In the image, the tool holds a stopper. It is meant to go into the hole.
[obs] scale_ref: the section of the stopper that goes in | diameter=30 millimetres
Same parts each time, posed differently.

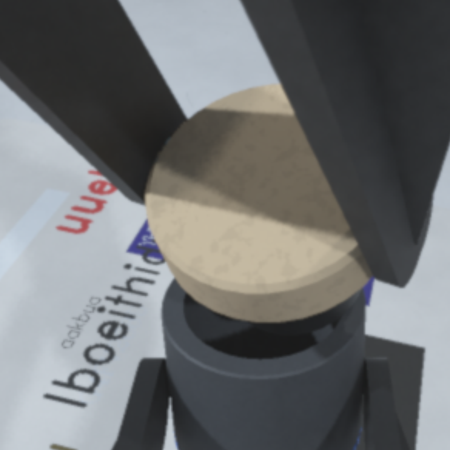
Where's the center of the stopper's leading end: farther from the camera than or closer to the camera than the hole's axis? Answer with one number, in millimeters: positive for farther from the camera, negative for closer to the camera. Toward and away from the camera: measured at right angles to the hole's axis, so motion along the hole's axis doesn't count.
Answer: 3
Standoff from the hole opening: 5 mm

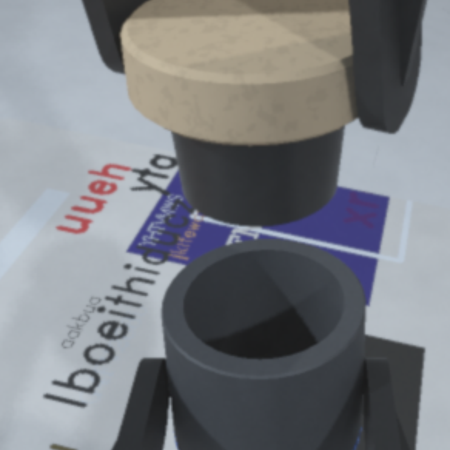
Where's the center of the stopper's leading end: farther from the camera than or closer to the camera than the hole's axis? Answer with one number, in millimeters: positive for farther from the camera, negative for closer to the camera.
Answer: 0
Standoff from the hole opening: 27 mm

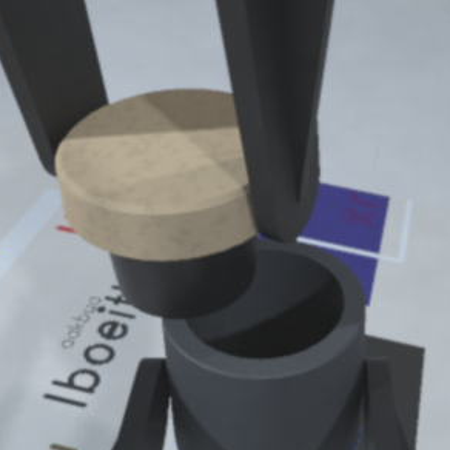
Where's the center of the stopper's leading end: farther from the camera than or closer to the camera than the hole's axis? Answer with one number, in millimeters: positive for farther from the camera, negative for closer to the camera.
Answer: 10
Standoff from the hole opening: 0 mm

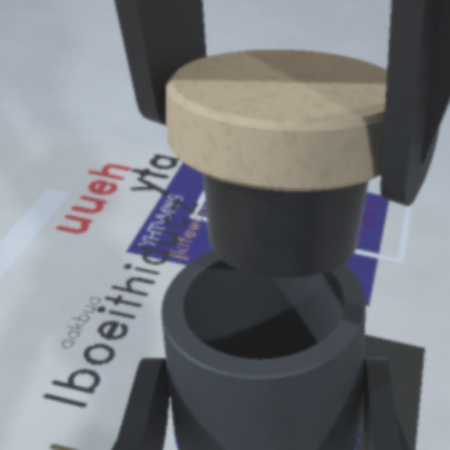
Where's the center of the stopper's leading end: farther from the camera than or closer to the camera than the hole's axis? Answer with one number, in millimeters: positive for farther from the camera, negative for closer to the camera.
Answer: 1
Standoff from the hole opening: 14 mm

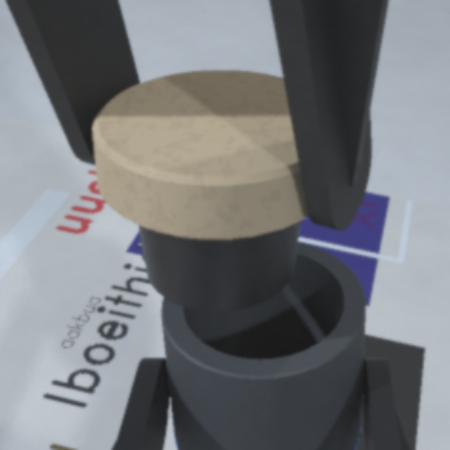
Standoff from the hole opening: 9 mm
